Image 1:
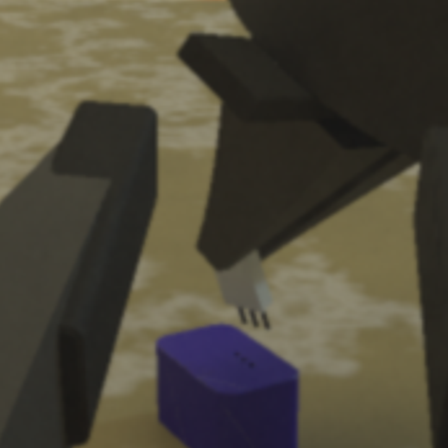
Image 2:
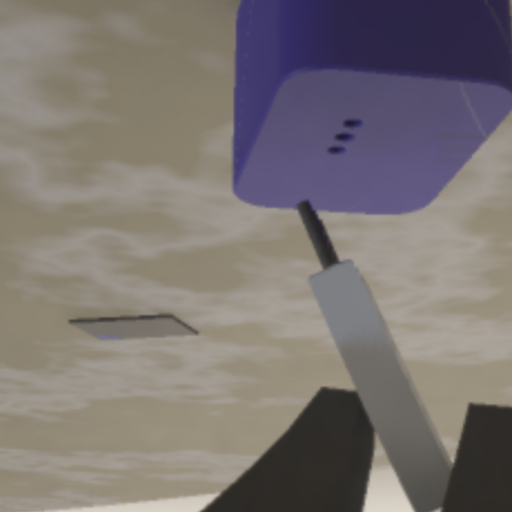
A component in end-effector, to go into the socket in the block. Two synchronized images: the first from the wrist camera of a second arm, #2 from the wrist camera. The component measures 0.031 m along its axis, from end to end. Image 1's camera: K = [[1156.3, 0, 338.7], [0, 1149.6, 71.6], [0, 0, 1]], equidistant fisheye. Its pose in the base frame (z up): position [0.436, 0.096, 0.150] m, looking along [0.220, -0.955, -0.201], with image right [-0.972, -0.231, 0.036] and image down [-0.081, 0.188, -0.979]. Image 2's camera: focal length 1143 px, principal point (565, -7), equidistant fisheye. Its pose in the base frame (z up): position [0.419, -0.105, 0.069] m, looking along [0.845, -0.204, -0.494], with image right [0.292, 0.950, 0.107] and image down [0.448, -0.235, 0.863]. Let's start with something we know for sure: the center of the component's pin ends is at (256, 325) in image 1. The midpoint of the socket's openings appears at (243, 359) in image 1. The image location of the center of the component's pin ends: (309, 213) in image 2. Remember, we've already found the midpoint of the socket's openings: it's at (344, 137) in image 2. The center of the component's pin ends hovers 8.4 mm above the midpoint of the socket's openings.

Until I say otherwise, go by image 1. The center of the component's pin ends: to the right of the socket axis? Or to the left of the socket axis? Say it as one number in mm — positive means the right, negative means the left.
3.1
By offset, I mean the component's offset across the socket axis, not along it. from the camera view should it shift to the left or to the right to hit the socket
to the left
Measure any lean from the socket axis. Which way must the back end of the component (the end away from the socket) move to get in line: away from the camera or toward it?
Away from the camera
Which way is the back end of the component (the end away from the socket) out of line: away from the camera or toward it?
Toward it
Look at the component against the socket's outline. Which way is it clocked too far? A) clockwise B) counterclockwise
B
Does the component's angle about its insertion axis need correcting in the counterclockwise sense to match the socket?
No.
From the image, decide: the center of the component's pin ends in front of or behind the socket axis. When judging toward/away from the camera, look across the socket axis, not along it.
Behind
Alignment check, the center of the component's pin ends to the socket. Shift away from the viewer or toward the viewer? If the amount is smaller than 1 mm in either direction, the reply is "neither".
Toward
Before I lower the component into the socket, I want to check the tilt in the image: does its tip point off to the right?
Yes
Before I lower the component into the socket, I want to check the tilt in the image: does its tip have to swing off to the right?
No
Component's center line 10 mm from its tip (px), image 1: (246, 295)
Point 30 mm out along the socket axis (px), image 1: (244, 247)
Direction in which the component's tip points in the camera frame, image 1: [0.20, 0.87, 0.45]
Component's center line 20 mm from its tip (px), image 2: (392, 399)
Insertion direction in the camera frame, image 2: [-0.11, -0.86, 0.49]
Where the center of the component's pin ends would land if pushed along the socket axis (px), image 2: (308, 134)
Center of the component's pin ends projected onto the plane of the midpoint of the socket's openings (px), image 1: (256, 355)
